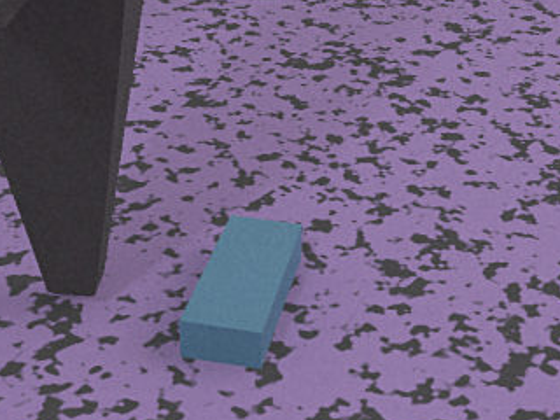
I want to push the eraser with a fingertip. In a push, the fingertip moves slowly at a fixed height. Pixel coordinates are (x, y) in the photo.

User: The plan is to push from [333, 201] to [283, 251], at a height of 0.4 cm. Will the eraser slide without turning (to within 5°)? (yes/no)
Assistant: yes
